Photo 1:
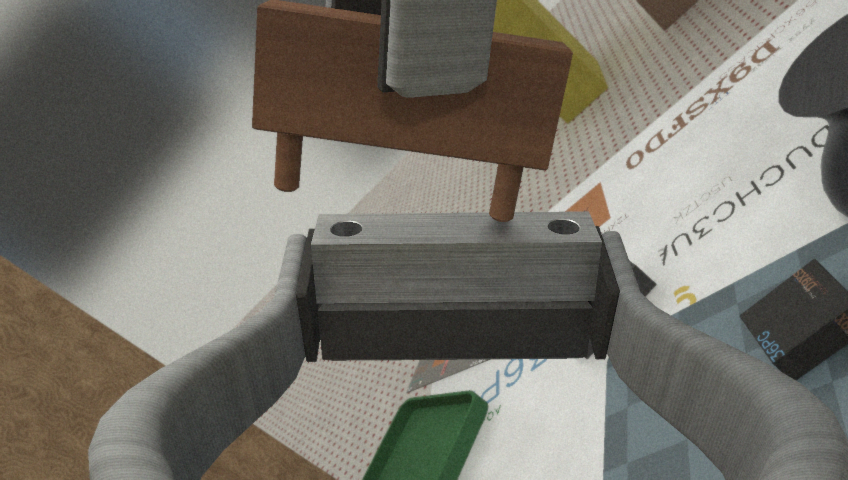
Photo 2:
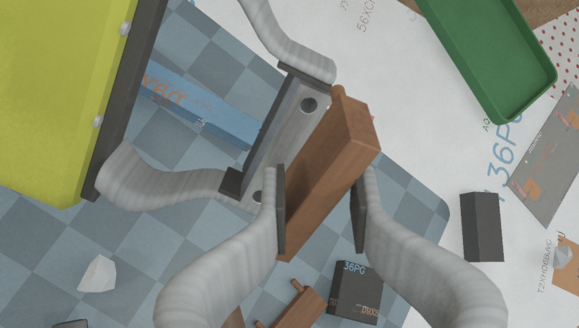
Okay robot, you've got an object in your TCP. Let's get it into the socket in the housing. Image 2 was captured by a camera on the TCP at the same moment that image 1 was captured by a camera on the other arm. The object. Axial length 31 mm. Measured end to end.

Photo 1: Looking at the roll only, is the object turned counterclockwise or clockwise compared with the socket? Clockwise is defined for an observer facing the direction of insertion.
Clockwise

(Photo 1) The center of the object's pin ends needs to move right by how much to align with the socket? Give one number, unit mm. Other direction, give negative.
11

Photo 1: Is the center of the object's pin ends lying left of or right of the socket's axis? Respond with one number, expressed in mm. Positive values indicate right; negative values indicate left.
-11

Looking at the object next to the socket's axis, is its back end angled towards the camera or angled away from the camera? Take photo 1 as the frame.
Away

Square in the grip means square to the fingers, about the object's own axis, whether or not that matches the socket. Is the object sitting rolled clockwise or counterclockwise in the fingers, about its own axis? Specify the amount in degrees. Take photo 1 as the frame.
Clockwise, 29°

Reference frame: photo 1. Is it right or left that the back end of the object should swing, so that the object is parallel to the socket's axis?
Left

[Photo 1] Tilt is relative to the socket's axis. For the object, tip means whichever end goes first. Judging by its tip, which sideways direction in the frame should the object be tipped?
Right

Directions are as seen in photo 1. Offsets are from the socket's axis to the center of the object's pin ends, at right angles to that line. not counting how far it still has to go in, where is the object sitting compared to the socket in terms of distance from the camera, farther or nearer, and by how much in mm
farther, 3 mm

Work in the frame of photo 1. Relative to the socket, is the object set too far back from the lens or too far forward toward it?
Too far back from the lens, 3 mm.

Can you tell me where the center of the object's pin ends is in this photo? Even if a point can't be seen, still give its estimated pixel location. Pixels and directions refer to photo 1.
(394, 203)

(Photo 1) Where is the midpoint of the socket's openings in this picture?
(455, 227)

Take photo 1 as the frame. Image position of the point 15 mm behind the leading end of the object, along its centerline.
(404, 122)

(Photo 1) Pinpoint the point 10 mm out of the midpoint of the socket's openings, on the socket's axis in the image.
(455, 176)

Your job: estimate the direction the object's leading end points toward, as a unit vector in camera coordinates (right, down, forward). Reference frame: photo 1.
[-0.14, 0.91, 0.40]

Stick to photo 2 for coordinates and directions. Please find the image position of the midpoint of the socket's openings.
(283, 153)

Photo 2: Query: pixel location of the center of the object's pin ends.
(305, 135)

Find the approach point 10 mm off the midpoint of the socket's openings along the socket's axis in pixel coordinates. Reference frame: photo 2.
(284, 170)

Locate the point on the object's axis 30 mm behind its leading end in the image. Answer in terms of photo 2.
(315, 205)

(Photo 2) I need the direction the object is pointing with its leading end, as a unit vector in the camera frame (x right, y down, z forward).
[-0.07, -0.68, 0.73]

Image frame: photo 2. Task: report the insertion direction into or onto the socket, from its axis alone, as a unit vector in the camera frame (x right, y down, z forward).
[-0.03, -0.54, 0.84]

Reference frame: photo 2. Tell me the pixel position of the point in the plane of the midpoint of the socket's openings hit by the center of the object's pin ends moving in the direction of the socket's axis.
(304, 130)

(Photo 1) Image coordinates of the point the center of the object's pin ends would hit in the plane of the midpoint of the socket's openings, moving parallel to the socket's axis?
(394, 220)
